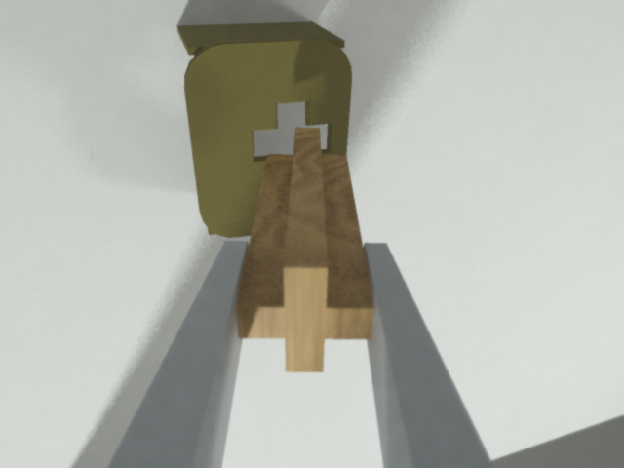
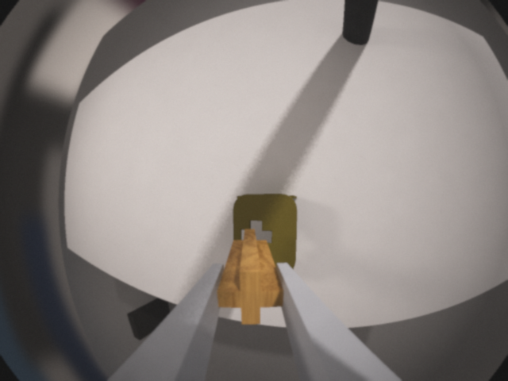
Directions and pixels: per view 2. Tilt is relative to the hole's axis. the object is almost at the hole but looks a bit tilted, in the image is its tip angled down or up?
its tip is angled up.
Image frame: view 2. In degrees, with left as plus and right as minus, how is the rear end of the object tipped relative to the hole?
-18°
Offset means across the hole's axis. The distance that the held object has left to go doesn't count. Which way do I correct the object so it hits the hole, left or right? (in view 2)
left
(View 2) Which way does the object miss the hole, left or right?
right
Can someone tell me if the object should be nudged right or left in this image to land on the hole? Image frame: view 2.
It should be nudged left.
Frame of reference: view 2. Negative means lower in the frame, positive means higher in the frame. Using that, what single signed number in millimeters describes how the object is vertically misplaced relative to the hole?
-2.6 mm
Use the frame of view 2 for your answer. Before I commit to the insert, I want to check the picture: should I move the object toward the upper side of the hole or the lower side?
Move it toward the upper side in the picture.
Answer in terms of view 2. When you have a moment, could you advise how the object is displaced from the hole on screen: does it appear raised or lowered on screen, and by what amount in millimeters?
Lowered, 2.6 mm
